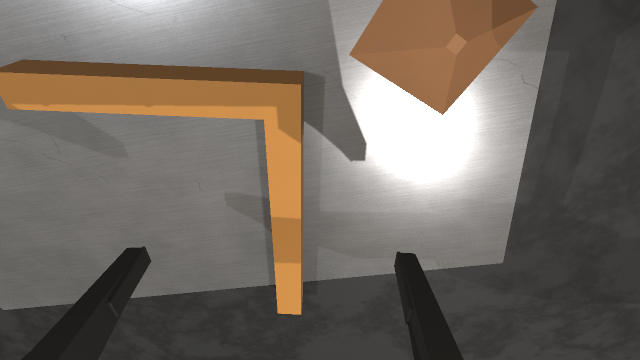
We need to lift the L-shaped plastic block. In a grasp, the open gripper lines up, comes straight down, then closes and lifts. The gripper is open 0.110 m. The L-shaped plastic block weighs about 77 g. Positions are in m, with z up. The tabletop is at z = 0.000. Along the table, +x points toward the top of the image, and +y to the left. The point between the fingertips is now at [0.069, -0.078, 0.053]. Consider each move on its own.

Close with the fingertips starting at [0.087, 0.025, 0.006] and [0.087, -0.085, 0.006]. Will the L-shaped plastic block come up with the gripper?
No.

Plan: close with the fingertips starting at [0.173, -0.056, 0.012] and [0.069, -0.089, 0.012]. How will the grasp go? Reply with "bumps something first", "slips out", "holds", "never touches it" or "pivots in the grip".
bumps something first
